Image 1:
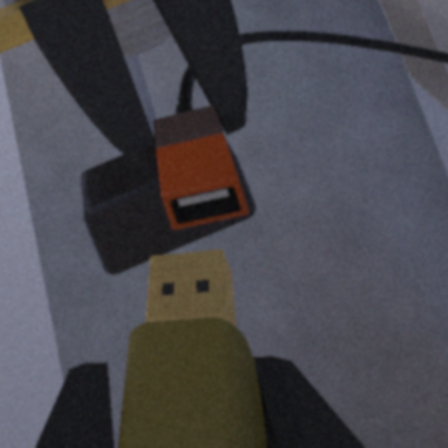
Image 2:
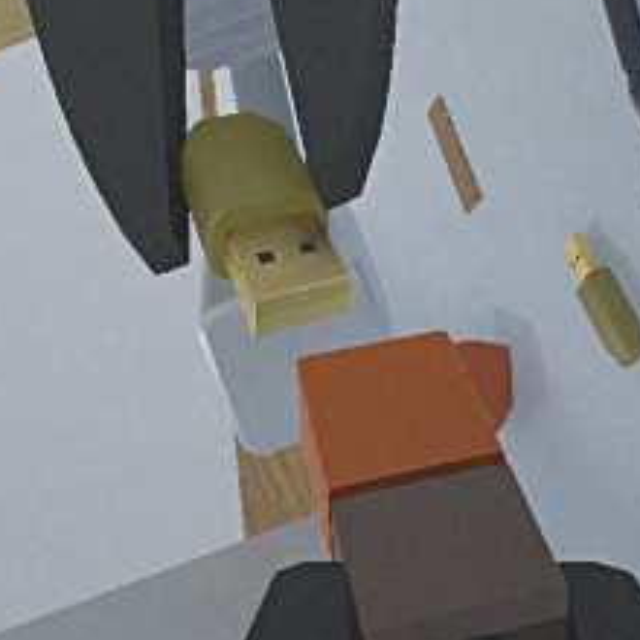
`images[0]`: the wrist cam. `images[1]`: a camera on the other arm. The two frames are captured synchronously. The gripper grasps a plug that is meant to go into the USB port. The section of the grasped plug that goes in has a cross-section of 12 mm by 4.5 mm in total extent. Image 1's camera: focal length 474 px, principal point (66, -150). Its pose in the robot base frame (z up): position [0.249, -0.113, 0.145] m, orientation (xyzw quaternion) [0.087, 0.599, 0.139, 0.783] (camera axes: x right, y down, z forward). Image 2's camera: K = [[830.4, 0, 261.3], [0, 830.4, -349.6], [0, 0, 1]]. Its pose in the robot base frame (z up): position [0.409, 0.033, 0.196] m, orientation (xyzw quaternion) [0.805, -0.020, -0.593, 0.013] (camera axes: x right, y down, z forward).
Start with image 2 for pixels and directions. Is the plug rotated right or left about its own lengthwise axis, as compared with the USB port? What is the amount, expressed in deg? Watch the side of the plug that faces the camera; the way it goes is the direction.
3° right
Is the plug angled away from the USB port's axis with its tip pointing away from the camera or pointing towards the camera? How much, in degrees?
3° away
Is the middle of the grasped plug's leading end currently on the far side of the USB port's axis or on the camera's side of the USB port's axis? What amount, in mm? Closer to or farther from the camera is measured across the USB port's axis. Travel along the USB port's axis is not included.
2.6 mm to the far side
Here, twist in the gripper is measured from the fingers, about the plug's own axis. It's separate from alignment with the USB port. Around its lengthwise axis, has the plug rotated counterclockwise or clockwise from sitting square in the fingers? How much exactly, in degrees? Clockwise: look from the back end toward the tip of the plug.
21° counterclockwise
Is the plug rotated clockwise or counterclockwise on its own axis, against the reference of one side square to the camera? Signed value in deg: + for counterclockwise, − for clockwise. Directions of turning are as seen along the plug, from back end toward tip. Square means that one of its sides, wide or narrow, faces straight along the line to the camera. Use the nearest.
23
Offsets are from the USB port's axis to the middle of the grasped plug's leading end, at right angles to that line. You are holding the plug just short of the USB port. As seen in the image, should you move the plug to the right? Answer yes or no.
Yes
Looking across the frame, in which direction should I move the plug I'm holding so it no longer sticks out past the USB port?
To the right.
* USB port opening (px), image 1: (205, 205)
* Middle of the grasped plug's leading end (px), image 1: (190, 263)
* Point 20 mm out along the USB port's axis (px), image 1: (229, 314)
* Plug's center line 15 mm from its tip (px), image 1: (191, 376)
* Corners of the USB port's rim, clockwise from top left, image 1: (168, 199), (234, 185), (242, 211), (177, 224)
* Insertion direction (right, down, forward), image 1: [0.11, -0.07, 0.99]
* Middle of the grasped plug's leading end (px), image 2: (303, 307)
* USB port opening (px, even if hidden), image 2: (374, 378)
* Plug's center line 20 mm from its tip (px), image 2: (252, 195)
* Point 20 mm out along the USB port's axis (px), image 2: (325, 236)
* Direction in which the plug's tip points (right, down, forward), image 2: [0.30, 0.01, -0.95]
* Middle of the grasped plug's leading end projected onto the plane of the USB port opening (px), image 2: (335, 425)
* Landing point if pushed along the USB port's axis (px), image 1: (178, 192)
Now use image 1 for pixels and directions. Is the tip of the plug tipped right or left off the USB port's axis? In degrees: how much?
8° right
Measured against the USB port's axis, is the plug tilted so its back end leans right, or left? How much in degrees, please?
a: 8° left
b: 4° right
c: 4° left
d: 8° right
a
